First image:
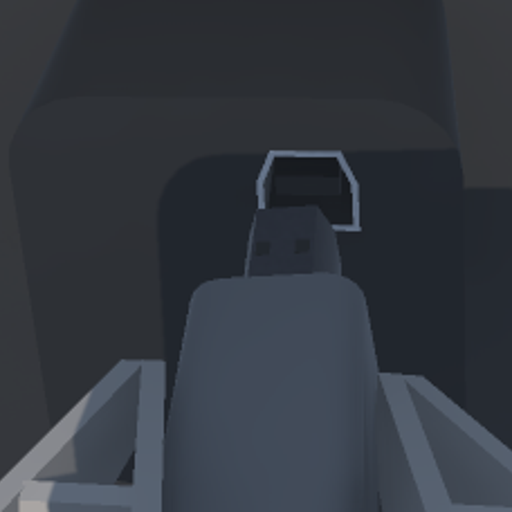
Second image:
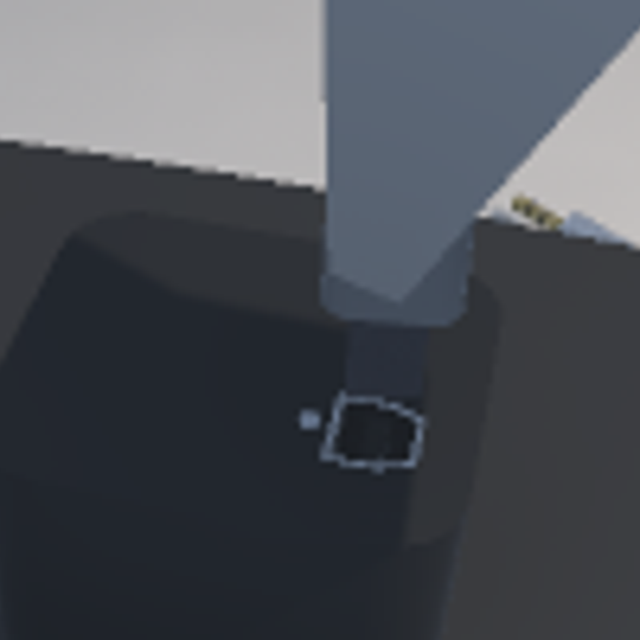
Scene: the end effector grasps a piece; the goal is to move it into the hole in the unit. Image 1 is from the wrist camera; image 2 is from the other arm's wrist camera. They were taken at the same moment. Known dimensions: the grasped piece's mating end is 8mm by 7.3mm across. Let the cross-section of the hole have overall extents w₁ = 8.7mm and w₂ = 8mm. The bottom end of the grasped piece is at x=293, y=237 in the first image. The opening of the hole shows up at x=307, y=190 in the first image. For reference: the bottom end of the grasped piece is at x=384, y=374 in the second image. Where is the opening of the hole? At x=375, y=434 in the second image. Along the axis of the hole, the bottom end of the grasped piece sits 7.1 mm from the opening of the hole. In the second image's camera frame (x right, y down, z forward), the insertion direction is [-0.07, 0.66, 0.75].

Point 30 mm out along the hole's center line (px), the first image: x=287, y=431
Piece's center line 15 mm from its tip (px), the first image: x=282, y=359
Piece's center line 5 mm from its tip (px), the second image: x=388, y=335
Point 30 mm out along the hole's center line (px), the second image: x=408, y=187
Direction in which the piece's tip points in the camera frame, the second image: [-0.05, 0.66, 0.75]
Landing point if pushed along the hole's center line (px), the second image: x=376, y=427
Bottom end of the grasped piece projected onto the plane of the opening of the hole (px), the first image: x=297, y=190
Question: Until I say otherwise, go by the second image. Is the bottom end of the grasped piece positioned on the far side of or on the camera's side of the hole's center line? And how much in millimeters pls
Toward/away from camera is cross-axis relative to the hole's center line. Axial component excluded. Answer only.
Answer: 1 mm to the far side
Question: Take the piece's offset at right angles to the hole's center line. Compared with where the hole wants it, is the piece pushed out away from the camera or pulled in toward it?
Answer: Pushed out
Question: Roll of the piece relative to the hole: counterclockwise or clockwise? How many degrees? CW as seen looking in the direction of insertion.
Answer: 6° counterclockwise
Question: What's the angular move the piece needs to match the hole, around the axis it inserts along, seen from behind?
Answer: 6 degrees clockwise
